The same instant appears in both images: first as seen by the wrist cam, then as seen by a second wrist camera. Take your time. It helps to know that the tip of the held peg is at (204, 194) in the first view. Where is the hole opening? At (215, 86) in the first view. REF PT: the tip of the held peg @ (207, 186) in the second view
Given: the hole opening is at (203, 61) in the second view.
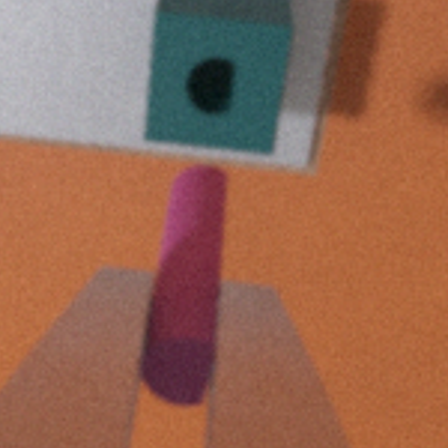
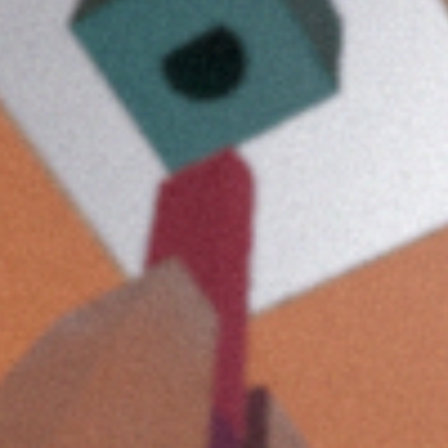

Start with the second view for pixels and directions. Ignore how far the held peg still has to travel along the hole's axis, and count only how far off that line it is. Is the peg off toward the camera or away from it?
toward
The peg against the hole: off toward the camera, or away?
toward the camera
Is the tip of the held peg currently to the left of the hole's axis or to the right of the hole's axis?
right
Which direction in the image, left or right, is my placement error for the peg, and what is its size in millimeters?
Right, 2.9 mm
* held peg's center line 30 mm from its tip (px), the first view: (189, 325)
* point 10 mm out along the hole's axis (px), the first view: (213, 109)
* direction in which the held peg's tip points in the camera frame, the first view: [0.10, -0.56, 0.82]
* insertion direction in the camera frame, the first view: [0.09, -0.53, 0.84]
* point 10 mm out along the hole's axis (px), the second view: (194, 101)
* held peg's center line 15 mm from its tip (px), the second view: (196, 273)
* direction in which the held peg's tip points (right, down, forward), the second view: [0.10, -0.56, 0.82]
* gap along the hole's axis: 31.5 mm
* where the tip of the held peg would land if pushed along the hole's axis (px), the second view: (234, 46)
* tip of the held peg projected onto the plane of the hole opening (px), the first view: (211, 109)
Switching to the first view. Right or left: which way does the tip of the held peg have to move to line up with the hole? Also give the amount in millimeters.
right, 0.3 mm
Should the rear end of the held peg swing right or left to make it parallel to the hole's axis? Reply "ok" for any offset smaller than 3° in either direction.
ok
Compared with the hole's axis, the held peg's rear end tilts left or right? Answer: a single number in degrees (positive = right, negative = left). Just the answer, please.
-1
